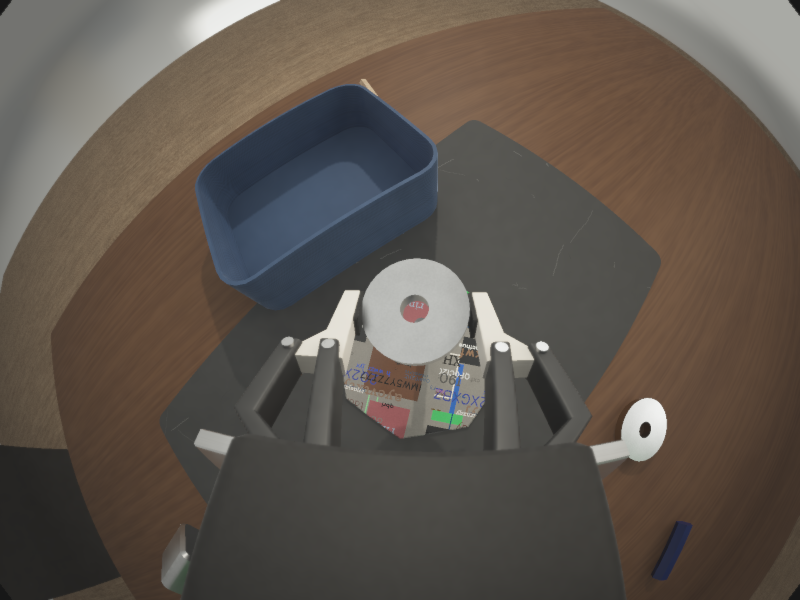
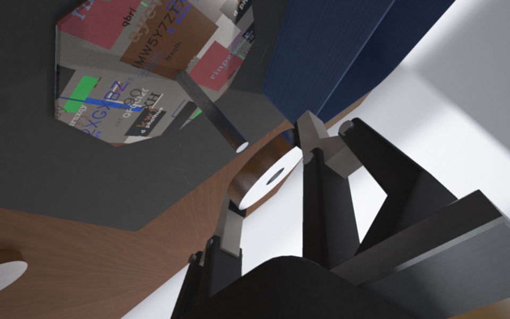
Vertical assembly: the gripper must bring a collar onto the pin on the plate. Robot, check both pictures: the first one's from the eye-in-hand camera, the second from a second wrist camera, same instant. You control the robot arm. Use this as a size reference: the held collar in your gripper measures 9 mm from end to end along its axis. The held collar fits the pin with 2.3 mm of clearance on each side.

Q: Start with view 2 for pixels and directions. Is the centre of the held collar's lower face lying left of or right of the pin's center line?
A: Right
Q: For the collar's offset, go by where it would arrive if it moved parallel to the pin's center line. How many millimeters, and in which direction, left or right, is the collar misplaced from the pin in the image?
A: 2 mm, right
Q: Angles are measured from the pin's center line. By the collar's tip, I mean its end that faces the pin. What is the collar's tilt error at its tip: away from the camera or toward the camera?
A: The tip is off by 2° away from the camera.
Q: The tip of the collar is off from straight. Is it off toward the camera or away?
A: away
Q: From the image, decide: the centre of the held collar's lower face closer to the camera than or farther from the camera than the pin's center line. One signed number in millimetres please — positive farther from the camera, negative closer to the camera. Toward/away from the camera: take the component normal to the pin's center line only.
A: 1
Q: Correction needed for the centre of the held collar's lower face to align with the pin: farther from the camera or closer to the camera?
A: Closer
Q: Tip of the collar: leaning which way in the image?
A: Left
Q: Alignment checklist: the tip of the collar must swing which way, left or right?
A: right
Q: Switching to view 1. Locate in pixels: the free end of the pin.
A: [421, 325]
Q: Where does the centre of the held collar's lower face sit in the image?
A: [416, 314]
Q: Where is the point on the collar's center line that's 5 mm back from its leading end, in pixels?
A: [415, 310]
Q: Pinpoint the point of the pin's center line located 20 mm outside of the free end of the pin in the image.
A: [419, 313]
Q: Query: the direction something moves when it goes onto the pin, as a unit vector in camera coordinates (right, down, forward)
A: [0.10, 0.31, 0.95]
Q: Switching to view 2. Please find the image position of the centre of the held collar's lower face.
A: [262, 163]
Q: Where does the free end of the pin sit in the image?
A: [242, 147]
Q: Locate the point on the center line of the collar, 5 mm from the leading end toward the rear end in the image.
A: [270, 170]
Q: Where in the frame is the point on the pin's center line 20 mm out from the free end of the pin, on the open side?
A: [269, 179]
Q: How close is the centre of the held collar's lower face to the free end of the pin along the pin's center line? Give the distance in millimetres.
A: 12 mm
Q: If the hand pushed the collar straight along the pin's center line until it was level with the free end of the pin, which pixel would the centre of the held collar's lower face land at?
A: [246, 144]
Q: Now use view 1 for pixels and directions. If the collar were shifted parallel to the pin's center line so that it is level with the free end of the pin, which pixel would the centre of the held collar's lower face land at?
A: [417, 321]
